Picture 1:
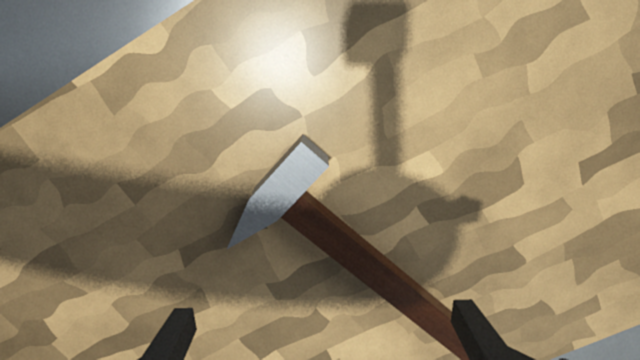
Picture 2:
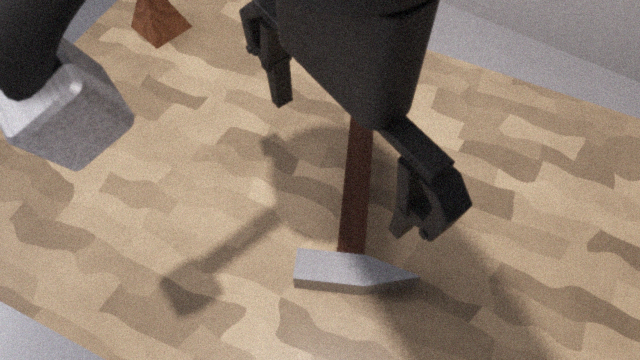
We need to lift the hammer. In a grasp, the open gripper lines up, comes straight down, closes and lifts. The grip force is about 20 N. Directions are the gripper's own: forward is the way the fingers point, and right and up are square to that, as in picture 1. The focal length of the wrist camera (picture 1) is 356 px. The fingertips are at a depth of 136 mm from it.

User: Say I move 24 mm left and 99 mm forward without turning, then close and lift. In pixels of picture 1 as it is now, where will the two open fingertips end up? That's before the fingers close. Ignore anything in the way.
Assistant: (206, 211) and (358, 207)

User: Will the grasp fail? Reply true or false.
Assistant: true

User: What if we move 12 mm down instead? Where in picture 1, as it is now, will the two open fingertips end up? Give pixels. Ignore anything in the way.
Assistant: (199, 343) and (448, 335)

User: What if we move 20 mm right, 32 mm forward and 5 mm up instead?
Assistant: (259, 260) and (472, 253)

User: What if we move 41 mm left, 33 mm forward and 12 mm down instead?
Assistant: (135, 292) and (340, 286)

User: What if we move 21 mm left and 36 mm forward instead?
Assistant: (174, 267) and (379, 261)

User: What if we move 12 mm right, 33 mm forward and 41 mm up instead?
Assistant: (234, 186) and (462, 180)

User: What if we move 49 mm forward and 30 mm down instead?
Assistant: (232, 300) and (413, 295)

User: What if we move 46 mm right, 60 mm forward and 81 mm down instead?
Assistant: (320, 353) and (478, 349)
